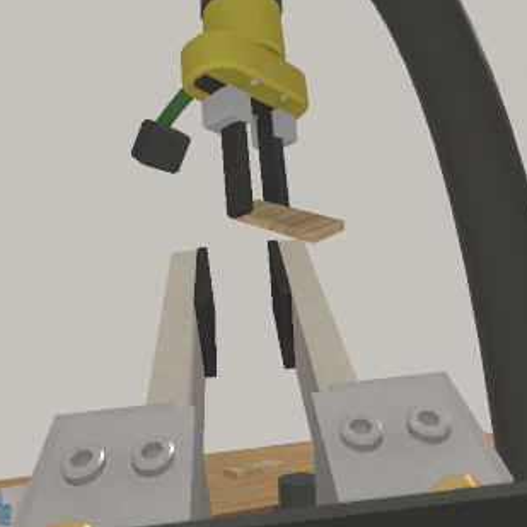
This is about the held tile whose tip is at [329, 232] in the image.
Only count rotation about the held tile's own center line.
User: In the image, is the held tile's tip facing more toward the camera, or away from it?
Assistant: Toward
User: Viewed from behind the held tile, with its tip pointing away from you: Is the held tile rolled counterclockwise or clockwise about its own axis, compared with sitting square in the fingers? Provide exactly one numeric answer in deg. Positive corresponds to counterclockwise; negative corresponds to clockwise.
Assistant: -25
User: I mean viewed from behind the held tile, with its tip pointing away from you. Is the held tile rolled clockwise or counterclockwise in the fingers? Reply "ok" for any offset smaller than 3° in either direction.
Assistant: Clockwise
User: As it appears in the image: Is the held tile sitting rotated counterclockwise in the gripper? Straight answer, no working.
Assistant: Yes
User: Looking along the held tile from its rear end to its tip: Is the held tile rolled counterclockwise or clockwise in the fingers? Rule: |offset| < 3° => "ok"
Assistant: Clockwise
